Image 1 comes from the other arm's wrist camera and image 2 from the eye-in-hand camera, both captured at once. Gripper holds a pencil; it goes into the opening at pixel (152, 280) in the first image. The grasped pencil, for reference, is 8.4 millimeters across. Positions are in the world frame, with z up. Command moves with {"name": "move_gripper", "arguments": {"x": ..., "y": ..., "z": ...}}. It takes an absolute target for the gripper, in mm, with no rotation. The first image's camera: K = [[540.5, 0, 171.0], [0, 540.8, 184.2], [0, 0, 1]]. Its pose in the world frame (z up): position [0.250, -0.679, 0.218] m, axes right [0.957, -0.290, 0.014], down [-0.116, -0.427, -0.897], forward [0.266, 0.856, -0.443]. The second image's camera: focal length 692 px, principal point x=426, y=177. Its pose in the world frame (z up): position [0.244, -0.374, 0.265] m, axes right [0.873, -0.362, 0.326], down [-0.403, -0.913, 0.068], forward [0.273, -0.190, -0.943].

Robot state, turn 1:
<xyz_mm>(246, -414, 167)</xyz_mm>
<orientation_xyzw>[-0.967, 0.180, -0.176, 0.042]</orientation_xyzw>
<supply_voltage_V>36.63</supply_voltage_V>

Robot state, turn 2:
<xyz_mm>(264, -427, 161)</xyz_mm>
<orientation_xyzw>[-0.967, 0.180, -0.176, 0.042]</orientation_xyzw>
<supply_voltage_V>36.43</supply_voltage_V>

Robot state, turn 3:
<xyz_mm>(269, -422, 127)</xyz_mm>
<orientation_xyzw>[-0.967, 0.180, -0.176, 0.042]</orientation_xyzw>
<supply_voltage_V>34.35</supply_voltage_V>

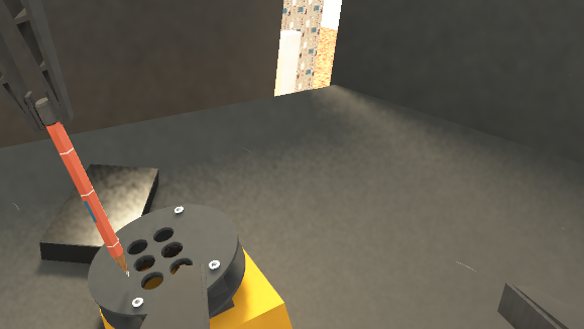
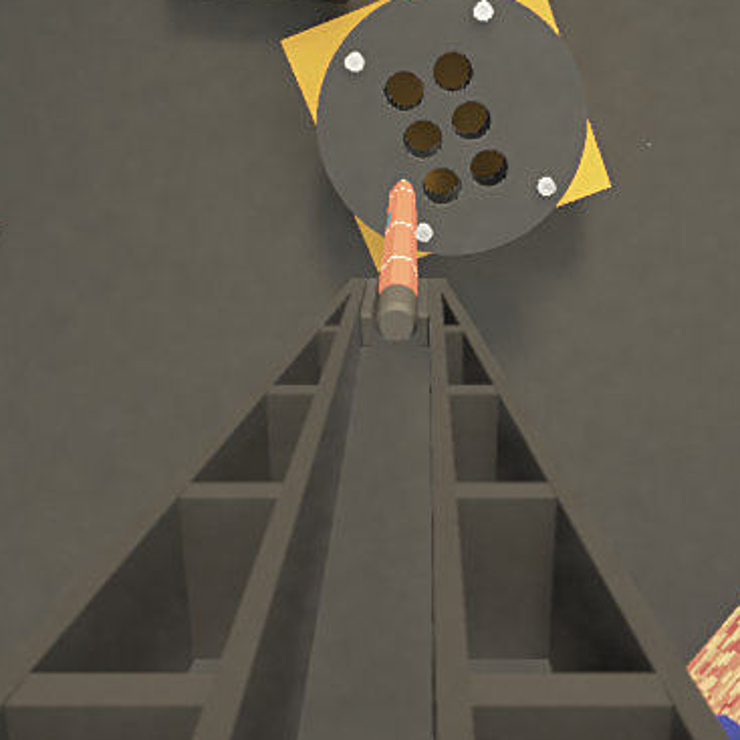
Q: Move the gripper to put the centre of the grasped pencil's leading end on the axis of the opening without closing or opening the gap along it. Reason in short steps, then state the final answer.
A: Now at (269, -422, 127)
Move by (11, -8, 4)
x: 269 + 11 = 280
y: -422 - 8 = -430
z: 127 + 4 = 131
Final answer: {"name": "move_gripper", "arguments": {"x": 280, "y": -430, "z": 131}}
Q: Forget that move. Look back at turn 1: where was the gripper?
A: (246, -414, 167)
